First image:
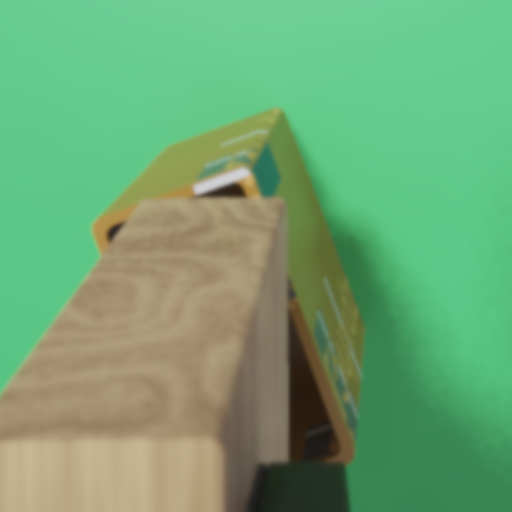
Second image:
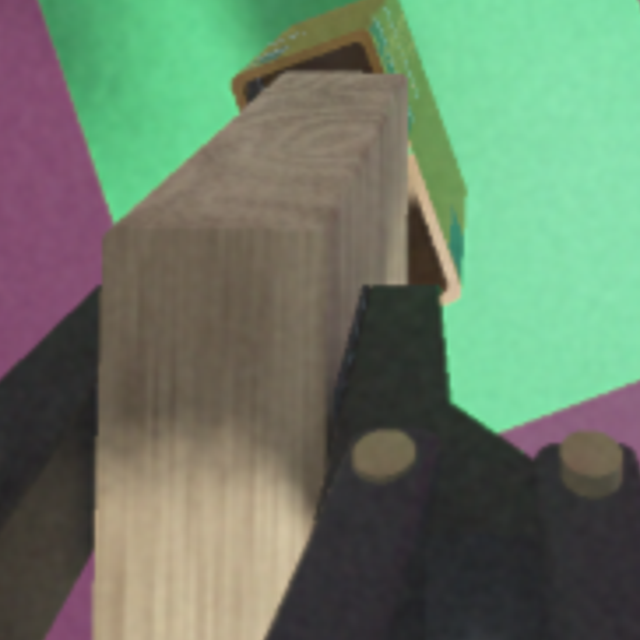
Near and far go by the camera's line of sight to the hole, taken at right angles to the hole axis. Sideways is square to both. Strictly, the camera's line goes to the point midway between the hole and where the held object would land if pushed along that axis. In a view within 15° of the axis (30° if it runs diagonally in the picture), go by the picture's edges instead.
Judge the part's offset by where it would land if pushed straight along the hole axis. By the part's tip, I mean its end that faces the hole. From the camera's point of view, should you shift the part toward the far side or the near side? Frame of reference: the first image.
The far side
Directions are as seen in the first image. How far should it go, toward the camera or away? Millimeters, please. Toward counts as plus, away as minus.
-1.2 mm
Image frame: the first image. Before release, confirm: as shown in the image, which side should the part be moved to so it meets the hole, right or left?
Right
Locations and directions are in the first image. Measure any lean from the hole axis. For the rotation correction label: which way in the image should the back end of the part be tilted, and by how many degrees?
Left, 2°
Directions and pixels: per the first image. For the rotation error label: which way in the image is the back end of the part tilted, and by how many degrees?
Right, 2°
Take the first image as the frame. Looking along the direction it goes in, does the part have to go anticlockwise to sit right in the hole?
Yes
